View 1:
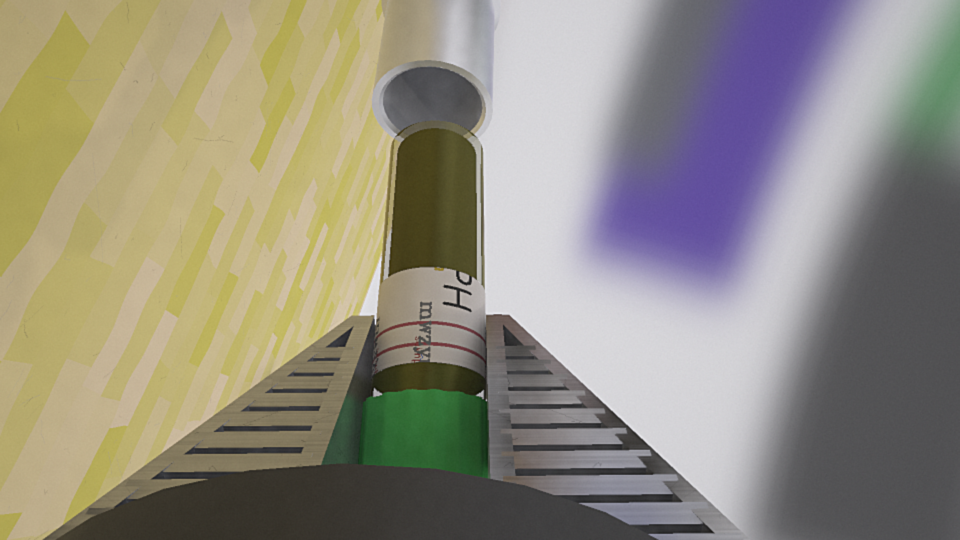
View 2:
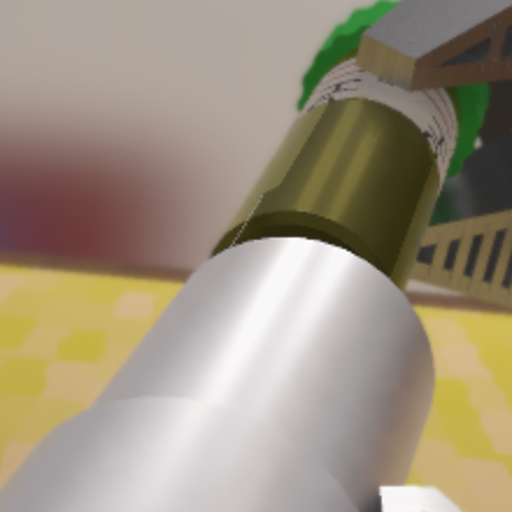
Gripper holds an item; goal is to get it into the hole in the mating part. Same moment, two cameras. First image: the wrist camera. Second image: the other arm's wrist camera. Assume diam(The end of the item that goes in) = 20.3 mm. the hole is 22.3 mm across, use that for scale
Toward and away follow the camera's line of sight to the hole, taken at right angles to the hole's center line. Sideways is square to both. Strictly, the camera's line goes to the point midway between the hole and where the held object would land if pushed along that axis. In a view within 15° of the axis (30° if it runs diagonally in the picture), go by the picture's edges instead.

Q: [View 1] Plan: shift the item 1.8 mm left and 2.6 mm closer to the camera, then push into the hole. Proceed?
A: Yes. It's already straight, so go ahead.
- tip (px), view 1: (437, 150)
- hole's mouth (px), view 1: (432, 109)
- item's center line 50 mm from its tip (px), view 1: (430, 361)
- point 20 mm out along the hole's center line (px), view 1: (426, 177)
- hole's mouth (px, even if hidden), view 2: (296, 367)
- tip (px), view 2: (294, 306)
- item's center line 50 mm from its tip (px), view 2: (375, 139)
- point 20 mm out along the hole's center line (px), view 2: (339, 286)
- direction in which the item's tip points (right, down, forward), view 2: [-0.22, 0.46, -0.86]
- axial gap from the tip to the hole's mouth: 9.6 mm
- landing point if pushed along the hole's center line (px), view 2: (271, 346)
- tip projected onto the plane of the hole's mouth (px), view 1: (439, 118)
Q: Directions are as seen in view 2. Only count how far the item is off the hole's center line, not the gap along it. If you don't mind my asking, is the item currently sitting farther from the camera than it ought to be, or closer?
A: closer
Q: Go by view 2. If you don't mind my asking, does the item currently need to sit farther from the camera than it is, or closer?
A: farther
